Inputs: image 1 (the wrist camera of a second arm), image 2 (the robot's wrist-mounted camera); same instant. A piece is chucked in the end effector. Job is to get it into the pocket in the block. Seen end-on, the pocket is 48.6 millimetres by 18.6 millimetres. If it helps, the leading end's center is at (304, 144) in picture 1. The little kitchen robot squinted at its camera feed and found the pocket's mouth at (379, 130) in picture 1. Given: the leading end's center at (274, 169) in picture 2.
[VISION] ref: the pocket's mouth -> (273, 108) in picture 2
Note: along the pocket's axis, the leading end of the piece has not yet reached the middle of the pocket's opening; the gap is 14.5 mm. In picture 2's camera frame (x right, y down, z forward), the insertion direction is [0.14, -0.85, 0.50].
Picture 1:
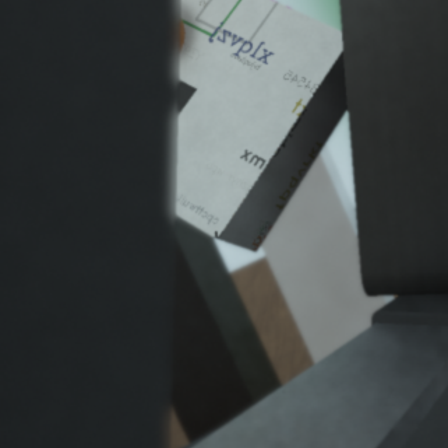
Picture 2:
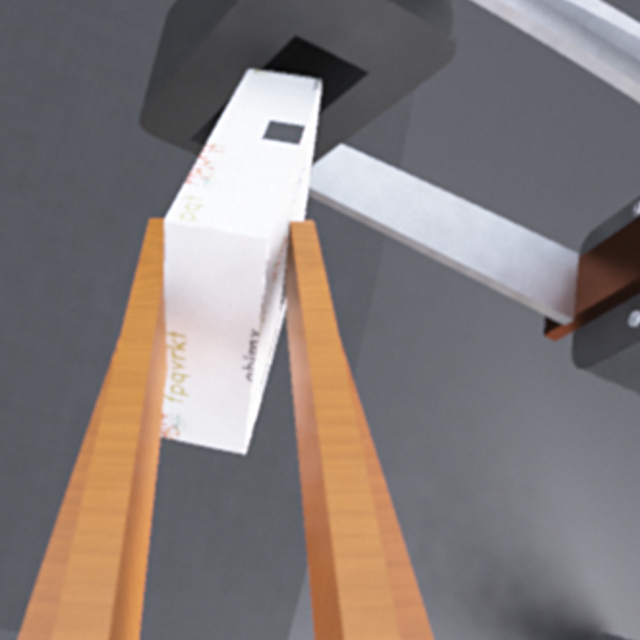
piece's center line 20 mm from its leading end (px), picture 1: (230, 104)
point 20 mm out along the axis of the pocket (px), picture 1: (283, 134)
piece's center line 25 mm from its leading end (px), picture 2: (253, 228)
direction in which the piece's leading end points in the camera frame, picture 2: [0.19, -0.49, 0.85]
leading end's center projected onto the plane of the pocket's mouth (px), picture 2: (282, 117)
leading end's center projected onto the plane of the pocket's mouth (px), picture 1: (375, 140)
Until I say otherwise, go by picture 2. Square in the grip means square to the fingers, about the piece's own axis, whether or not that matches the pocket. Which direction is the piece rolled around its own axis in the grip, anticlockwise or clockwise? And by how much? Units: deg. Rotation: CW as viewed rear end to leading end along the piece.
3° clockwise
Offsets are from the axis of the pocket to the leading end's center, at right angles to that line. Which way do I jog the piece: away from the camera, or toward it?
toward
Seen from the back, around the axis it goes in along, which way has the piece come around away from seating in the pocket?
Counterclockwise
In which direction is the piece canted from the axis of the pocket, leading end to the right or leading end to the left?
right
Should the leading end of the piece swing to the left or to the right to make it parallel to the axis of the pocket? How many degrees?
6° left
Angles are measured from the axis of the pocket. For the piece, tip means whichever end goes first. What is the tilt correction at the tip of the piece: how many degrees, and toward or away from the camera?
29° toward the camera
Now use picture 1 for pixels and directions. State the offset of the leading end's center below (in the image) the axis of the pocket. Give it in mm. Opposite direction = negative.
2
